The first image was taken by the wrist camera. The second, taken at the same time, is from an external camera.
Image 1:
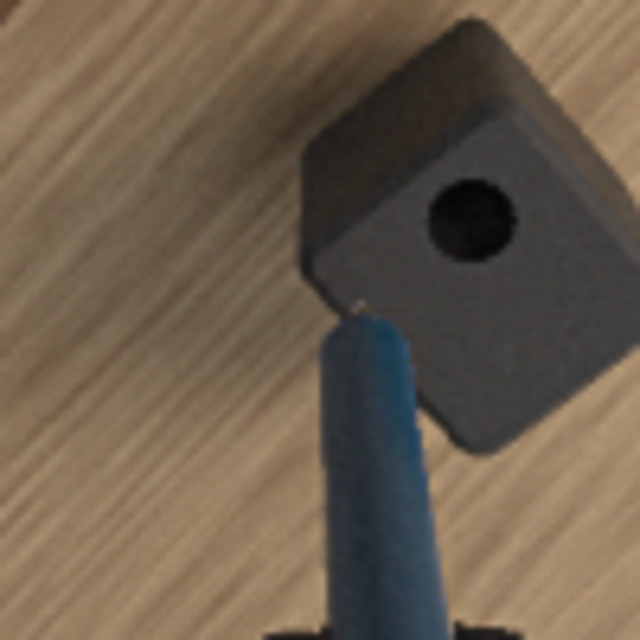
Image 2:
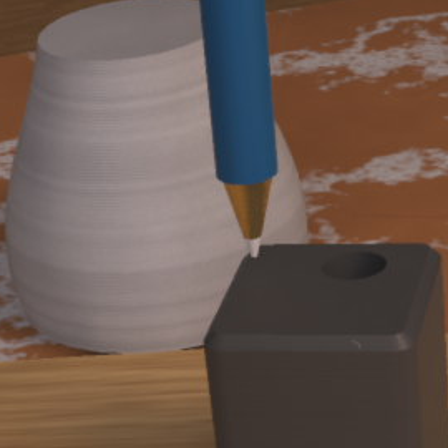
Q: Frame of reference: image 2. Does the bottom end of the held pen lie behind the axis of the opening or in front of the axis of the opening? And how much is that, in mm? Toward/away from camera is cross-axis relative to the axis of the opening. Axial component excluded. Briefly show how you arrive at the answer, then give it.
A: Image 2: leading end at (254, 256), opening at (354, 265)
Image 1: leading end at (359, 307), opening at (471, 221)
Let g be the gap along the axis, d the offset away from image 2's camera, and s the offset to the right in image 2
s ≈ -17.1 mm
In image 2 it looks 3.2 mm out along the axis: 0.91 g + 0.42 d + 0.01 s = 3.2
In image 1 it looks 7.3 mm out along the axis: 0.34 g - 0.73 d - 0.59 s = 7.3
Solving: g = 1.6 mm, d = 4.6 mm
=> Behind, 4.6 mm
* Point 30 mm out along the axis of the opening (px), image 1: (493, 313)
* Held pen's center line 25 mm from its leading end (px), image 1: (366, 390)
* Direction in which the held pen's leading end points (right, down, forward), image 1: [-0.01, -0.28, 0.96]
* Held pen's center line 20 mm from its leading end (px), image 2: (244, 149)
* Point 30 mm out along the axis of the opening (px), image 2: (341, 100)
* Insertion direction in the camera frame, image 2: [0.13, 0.84, 0.52]
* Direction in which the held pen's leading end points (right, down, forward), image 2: [0.11, 0.84, 0.53]
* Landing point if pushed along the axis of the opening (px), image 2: (255, 264)
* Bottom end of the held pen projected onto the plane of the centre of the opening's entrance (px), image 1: (359, 302)
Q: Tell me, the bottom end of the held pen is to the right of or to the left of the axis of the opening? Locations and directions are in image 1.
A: Left
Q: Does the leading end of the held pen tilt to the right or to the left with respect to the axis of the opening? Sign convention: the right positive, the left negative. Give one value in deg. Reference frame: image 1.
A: -1
